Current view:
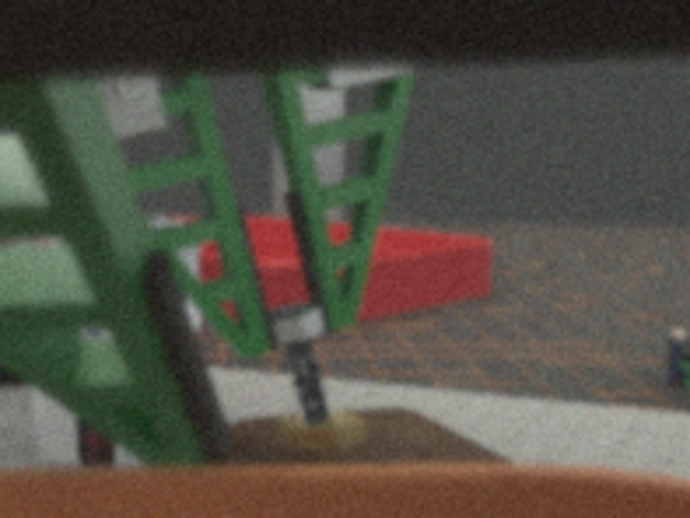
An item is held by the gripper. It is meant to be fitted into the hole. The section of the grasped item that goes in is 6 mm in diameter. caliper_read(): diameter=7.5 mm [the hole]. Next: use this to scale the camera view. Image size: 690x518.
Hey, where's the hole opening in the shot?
(320, 420)
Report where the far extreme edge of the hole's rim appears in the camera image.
(320, 415)
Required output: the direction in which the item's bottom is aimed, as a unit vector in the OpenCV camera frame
[0.17, 0.91, 0.38]
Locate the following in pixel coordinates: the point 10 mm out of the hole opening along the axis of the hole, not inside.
(321, 371)
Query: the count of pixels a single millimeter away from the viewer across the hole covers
1.2
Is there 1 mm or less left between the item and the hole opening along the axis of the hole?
Yes
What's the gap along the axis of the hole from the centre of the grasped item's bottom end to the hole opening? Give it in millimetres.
1 mm
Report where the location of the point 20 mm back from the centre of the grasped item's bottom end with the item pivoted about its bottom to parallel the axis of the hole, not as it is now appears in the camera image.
(318, 320)
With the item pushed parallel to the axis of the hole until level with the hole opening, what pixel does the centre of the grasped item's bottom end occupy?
(318, 425)
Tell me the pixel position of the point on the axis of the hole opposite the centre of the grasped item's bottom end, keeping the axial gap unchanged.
(320, 416)
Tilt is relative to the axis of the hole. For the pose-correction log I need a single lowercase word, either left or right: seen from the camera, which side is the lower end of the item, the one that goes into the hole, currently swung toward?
right
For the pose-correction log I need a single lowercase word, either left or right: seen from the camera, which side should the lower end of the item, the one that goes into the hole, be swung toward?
left
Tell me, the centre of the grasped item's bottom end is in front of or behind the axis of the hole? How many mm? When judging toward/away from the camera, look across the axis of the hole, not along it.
Hard to tell from this view: probably between 7 mm in front and 5 mm behind. I'd look again from closer, or from another side.
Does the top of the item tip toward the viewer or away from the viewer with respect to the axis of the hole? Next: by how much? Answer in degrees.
Unclear from this view: probably between 11° toward and 18° away. A closer look or another angle would help.
